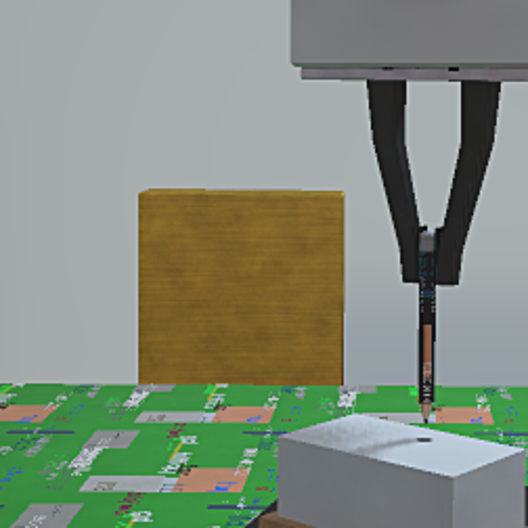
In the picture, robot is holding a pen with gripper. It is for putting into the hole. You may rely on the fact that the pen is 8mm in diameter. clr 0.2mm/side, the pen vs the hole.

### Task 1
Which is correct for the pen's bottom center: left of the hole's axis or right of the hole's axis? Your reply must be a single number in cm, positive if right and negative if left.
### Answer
0.1

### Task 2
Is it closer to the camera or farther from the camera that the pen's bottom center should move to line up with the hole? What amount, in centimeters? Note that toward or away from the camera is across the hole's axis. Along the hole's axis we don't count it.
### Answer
Unclear from this view: probably between 0.9 cm closer and 0.7 cm farther. A closer look or another angle would help.
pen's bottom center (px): [425, 424]
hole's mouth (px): [423, 439]
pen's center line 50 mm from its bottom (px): [427, 320]
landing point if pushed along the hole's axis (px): [425, 437]
